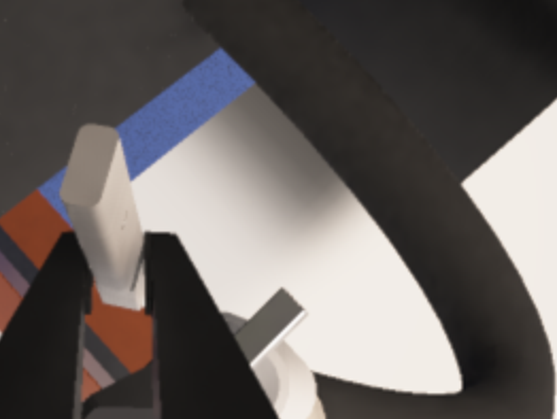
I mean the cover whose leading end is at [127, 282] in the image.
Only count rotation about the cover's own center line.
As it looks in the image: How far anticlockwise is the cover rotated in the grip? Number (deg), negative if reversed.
-14

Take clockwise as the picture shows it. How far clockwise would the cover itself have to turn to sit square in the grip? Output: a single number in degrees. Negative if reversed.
-14

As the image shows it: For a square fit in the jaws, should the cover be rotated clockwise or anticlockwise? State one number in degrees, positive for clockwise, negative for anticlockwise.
-14

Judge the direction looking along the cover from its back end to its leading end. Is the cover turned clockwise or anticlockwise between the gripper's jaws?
Clockwise
